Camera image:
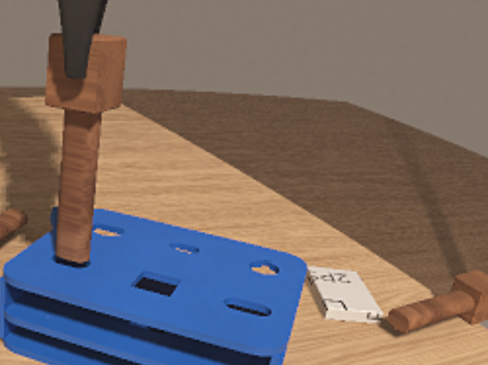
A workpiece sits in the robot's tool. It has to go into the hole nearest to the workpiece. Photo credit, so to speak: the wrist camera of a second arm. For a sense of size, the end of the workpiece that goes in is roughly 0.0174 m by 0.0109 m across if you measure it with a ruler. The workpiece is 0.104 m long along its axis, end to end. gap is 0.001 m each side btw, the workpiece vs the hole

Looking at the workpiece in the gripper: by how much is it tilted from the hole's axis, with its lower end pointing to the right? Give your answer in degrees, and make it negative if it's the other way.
0

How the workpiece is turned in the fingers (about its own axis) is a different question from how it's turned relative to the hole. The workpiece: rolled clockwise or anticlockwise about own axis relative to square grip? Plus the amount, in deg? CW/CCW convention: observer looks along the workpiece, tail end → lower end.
25 degrees clockwise

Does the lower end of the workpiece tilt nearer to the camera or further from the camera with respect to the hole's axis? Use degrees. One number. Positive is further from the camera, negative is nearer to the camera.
0

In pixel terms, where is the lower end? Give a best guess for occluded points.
[72, 256]

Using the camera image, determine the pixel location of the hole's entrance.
[71, 260]

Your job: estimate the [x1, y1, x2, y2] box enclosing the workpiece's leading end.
[56, 250, 88, 262]

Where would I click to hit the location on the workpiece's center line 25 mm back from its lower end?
[75, 207]

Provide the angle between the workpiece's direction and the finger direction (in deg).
0

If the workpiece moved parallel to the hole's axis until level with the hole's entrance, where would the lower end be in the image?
[72, 259]

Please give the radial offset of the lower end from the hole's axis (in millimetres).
1.0
